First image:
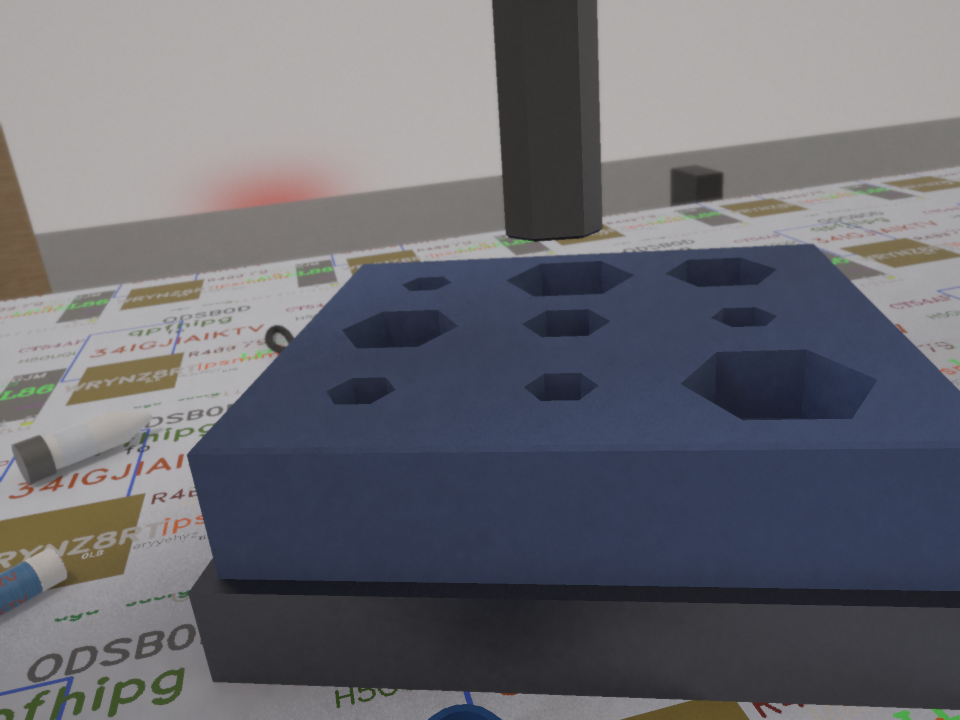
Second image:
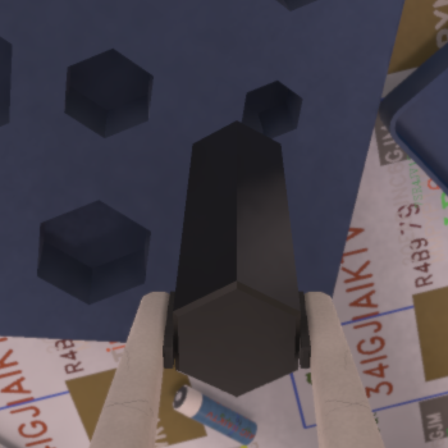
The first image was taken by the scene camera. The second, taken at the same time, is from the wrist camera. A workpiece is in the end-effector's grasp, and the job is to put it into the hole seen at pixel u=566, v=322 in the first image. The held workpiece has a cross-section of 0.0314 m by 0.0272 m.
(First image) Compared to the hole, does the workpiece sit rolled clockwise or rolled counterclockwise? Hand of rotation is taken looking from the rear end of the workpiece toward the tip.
Counterclockwise

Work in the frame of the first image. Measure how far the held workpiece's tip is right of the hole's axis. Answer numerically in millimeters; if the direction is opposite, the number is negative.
-2.7

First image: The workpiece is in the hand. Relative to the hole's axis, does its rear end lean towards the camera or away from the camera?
Away

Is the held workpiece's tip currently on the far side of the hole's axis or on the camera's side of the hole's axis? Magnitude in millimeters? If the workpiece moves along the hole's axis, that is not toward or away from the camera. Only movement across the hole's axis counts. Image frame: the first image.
Camera's side, 41.3 mm

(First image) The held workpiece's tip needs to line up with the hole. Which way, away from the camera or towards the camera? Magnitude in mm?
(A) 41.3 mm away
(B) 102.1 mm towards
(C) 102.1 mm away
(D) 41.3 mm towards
A
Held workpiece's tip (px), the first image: (554, 234)
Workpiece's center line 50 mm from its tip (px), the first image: (547, 70)
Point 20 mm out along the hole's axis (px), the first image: (563, 273)
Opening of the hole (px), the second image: (108, 94)
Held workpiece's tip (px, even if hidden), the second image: (236, 165)
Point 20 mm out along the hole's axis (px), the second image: (106, 117)
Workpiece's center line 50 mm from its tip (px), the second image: (236, 251)
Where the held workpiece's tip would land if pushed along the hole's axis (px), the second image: (223, 108)
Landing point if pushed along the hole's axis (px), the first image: (560, 364)

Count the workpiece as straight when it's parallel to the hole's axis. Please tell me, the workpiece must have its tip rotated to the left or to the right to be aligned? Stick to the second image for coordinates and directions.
To the left.

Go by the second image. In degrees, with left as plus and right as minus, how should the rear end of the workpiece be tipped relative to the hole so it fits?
-6.0°
